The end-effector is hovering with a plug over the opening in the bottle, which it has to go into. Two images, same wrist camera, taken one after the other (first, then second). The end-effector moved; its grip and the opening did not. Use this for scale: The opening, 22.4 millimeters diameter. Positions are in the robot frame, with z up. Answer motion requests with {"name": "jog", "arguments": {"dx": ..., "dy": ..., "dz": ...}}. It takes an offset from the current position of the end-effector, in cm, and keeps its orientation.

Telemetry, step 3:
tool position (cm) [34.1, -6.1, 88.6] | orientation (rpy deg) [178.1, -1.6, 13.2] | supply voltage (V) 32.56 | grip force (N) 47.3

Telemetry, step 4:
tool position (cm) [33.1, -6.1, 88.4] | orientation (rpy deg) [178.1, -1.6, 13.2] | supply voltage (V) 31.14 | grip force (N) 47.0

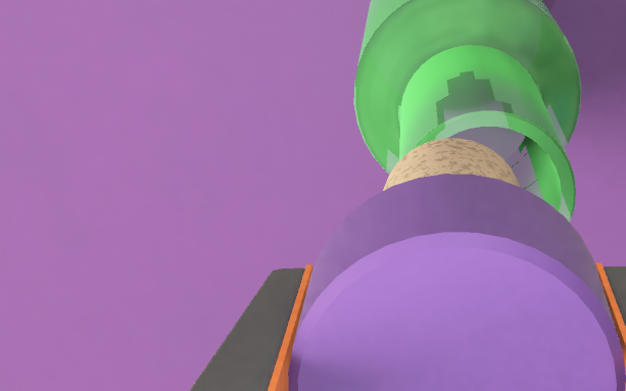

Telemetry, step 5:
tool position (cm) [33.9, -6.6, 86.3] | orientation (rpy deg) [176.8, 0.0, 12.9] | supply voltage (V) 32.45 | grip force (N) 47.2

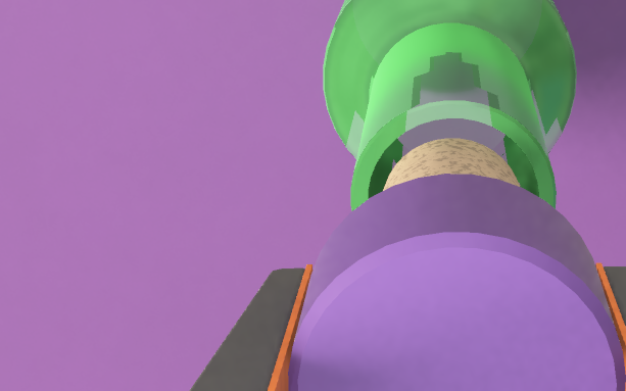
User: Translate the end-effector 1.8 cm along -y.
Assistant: {"name": "jog", "arguments": {"dx": 0.0, "dy": -1.8, "dz": 0.0}}
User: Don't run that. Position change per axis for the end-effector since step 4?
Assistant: [0.8, -0.5, -2.1]
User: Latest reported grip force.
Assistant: 47.2 N
